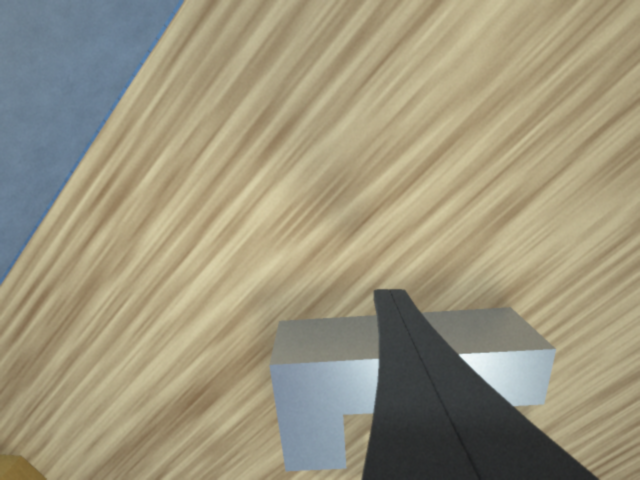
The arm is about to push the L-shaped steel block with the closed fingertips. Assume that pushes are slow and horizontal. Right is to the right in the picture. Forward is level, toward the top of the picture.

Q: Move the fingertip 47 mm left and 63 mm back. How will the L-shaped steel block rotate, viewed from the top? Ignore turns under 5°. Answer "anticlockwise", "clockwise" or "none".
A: anticlockwise
